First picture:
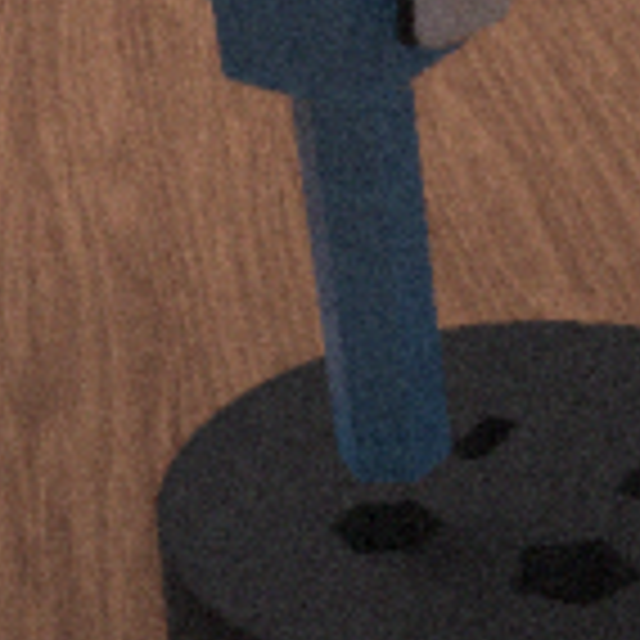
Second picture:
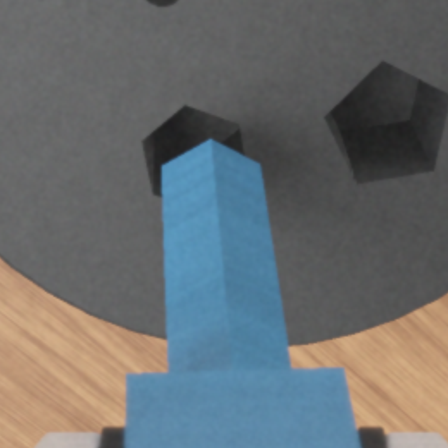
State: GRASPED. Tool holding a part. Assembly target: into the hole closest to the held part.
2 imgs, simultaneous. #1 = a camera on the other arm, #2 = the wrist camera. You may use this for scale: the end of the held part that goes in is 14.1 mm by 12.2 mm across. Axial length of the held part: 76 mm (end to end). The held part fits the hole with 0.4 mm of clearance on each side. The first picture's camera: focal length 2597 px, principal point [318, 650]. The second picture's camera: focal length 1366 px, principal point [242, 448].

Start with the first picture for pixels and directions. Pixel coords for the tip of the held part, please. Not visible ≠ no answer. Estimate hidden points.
[394, 452]
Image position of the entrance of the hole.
[387, 526]
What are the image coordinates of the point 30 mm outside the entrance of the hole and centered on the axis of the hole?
[378, 309]
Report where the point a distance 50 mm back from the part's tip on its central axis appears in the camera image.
[350, 83]
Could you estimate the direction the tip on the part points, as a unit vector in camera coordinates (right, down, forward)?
[0.12, 0.78, 0.62]
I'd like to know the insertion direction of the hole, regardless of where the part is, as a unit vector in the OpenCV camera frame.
[0.05, 0.85, 0.53]
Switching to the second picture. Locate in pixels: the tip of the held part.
[211, 191]
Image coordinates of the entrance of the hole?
[195, 159]
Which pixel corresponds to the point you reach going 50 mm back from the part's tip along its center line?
[233, 434]
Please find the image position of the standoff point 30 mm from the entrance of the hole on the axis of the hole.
[198, 247]
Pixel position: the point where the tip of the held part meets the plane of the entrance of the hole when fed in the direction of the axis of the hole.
[209, 161]
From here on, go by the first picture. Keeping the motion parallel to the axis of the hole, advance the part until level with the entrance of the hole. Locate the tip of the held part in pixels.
[397, 531]
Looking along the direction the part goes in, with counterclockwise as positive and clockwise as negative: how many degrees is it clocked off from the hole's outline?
-9°
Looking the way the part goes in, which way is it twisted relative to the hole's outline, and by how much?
Clockwise, 9°
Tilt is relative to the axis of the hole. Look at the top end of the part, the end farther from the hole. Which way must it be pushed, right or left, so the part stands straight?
Right
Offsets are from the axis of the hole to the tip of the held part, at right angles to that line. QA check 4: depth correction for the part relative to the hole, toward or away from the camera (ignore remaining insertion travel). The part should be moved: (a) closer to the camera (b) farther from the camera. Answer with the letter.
b
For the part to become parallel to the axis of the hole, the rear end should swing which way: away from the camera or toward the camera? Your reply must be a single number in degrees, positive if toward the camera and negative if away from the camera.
-6
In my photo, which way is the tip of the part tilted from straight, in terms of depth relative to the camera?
Away from the camera
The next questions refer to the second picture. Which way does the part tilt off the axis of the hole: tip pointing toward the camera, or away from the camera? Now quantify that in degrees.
Toward, 7°
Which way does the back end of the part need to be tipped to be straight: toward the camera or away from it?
The back end needs to be tipped toward the camera.
